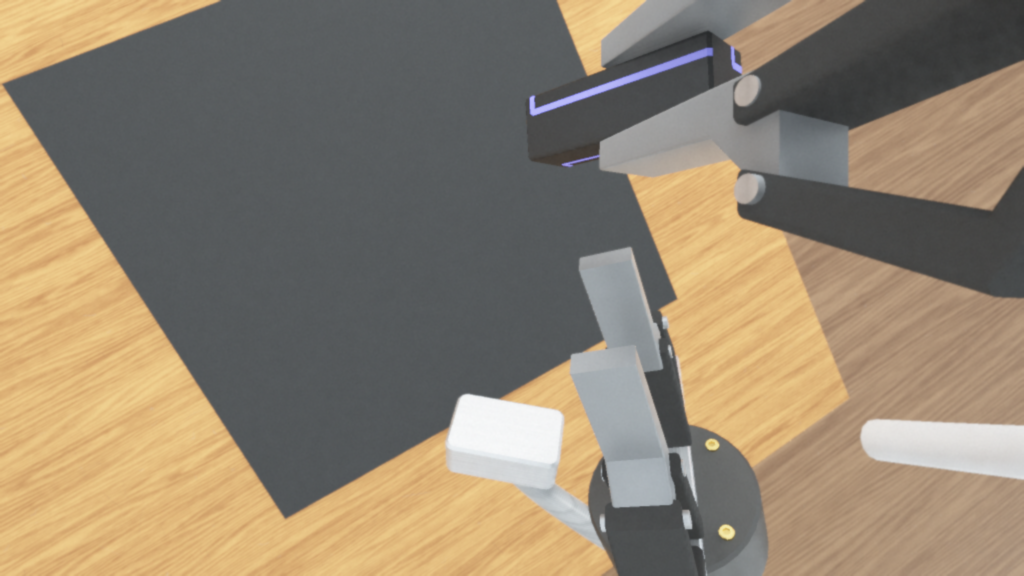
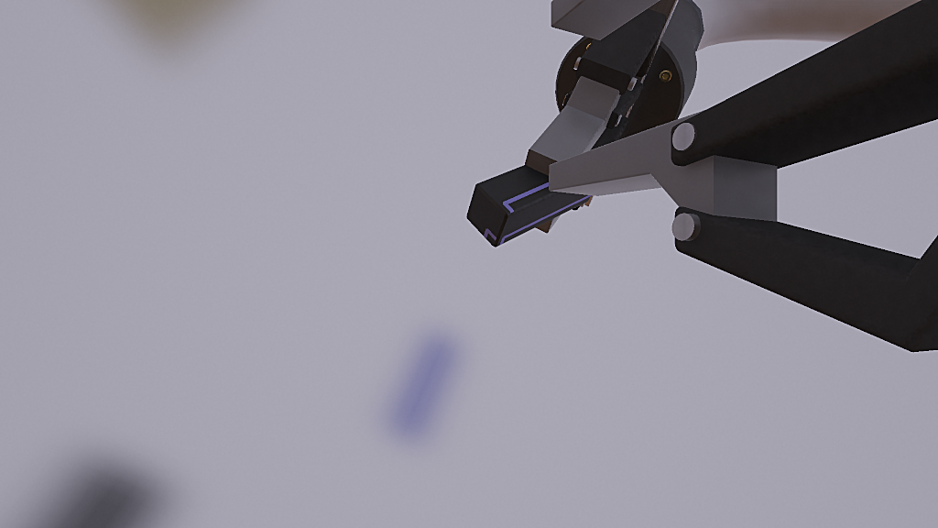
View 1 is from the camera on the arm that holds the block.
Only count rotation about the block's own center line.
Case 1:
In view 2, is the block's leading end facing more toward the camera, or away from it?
Toward
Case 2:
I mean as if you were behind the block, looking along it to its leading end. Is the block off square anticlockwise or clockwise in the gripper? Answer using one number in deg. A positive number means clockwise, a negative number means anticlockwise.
-5
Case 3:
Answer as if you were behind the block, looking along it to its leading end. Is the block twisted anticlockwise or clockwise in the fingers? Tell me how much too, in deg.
Anticlockwise, 5°
